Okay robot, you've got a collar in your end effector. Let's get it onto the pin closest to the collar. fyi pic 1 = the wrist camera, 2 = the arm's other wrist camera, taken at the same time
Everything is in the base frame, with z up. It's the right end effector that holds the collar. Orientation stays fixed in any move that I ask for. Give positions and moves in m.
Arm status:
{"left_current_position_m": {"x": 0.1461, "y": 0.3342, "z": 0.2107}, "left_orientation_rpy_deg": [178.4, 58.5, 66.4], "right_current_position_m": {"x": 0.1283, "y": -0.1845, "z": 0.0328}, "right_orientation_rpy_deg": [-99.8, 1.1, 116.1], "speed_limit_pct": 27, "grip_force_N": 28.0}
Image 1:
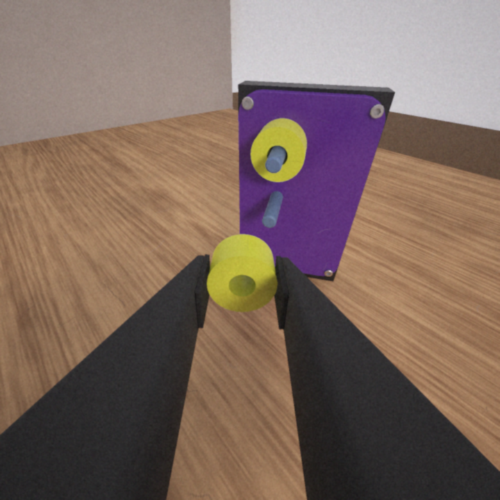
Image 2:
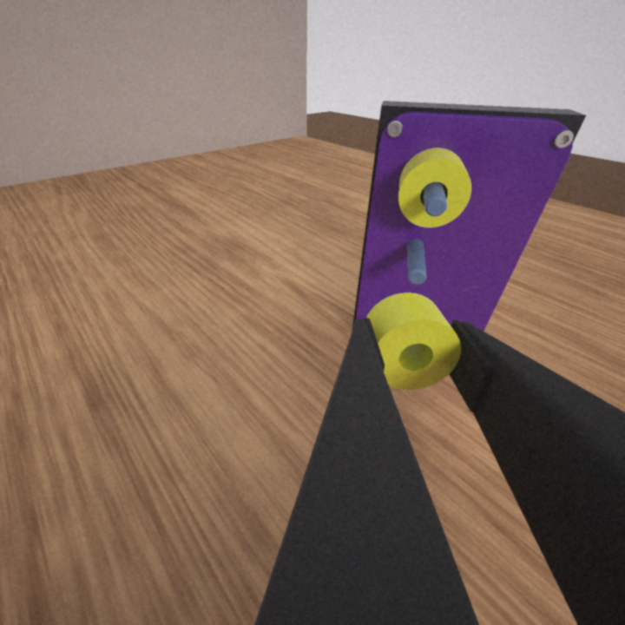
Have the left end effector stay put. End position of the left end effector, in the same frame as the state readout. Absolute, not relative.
{"x": 0.1461, "y": 0.3342, "z": 0.2107}
